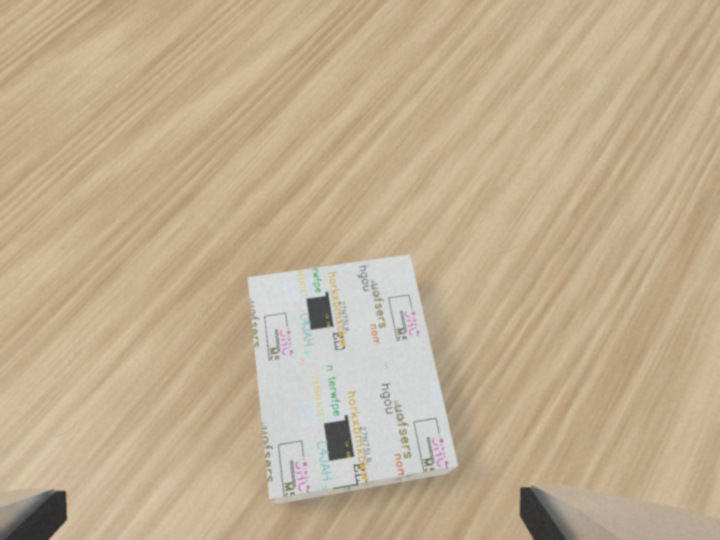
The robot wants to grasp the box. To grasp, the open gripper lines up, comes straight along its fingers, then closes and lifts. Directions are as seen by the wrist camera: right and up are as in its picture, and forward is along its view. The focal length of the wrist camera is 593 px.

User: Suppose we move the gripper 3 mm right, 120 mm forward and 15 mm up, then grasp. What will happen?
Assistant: It's held firmly, and lifts cleanly.

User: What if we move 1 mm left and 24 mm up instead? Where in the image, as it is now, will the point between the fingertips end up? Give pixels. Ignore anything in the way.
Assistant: [288, 386]

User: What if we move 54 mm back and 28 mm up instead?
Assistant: [244, 442]

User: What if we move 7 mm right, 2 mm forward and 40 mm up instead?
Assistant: [329, 307]

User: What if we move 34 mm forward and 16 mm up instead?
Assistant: [309, 389]

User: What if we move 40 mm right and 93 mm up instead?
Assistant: [493, 48]

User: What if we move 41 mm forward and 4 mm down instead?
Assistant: [311, 457]
